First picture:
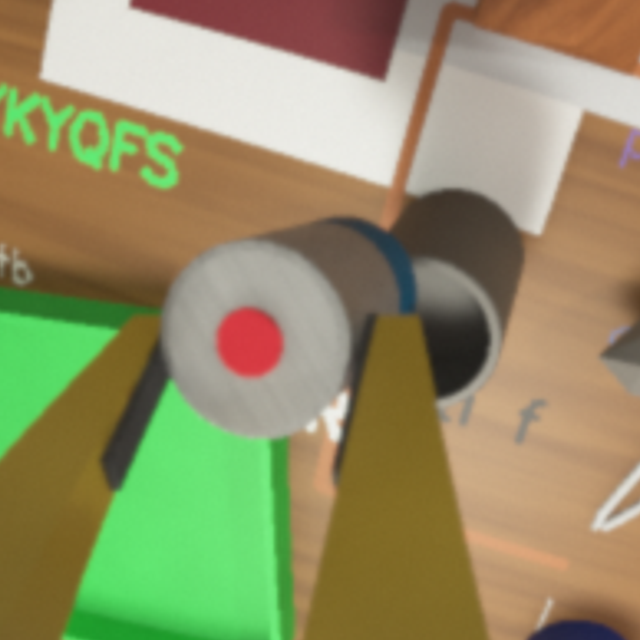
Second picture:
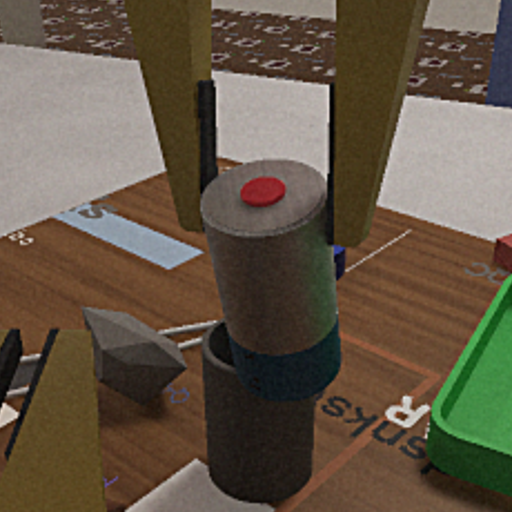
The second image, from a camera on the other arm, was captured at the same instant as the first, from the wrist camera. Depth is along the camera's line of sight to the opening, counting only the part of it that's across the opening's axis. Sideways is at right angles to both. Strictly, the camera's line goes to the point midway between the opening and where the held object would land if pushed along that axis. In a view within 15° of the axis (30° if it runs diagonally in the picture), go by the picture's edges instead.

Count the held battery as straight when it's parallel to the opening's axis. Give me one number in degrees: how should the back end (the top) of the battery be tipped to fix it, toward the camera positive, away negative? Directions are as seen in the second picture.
-12°

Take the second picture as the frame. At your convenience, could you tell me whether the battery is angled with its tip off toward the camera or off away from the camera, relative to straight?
Away

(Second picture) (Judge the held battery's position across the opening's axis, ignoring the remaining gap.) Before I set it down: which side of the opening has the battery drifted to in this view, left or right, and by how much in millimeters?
Right, 7.4 millimeters

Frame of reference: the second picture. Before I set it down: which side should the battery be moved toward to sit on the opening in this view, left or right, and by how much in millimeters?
Left, 7.4 millimeters

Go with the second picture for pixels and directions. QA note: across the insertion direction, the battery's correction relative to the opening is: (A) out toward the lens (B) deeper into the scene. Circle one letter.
B

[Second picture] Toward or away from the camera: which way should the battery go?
Away from the camera

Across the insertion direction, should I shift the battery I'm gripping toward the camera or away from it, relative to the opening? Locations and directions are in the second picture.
I should shift it away from the camera.

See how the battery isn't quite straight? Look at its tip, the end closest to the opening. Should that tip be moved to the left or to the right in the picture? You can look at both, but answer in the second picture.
Left

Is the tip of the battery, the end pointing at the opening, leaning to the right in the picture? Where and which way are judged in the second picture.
Yes
